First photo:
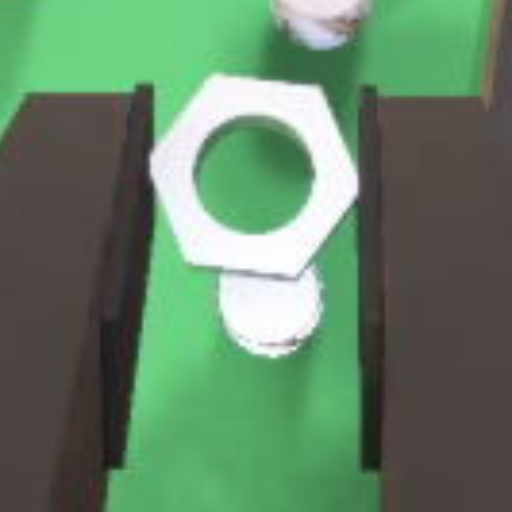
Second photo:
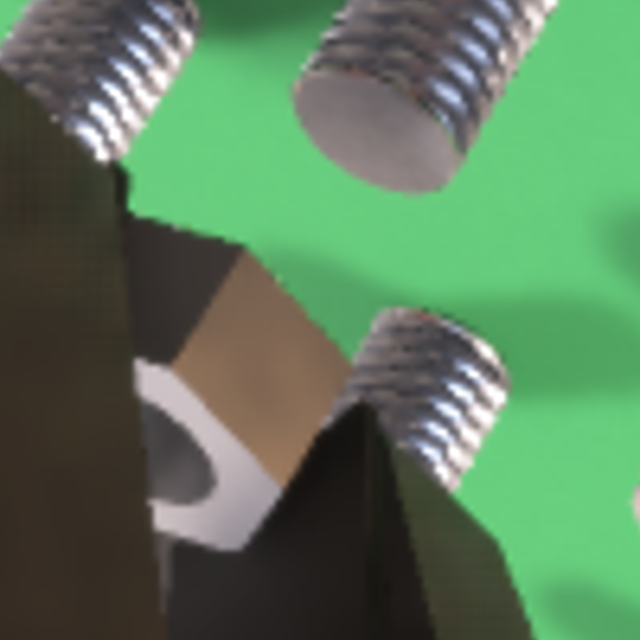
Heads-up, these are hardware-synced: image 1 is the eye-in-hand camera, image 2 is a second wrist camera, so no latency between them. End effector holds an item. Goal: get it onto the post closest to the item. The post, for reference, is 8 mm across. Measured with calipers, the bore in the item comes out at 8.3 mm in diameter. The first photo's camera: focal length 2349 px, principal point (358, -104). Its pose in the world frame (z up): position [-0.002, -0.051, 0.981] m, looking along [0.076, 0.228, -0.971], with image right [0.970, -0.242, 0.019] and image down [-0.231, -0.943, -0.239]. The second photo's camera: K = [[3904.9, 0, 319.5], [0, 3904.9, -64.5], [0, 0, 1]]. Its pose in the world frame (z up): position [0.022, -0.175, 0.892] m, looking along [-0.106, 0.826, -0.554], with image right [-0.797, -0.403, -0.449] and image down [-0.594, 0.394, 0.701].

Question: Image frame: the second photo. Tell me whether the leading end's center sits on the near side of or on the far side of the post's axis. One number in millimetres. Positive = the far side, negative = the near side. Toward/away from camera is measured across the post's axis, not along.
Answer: 6.6
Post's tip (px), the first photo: (268, 292)
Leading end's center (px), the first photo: (256, 186)
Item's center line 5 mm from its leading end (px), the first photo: (254, 177)
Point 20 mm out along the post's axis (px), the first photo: (262, 269)
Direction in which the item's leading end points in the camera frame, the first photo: [-0.02, 0.24, 0.97]
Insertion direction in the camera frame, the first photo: [-0.02, 0.24, 0.97]
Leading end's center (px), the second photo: (204, 315)
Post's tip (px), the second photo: (371, 135)
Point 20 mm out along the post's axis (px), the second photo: (143, 511)
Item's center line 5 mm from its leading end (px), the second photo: (147, 406)
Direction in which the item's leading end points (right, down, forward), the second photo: [0.45, -0.70, 0.55]
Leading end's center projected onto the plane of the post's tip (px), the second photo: (288, 178)
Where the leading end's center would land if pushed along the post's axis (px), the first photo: (258, 198)
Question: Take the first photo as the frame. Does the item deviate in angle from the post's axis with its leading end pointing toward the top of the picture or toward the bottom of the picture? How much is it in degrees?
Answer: 0°
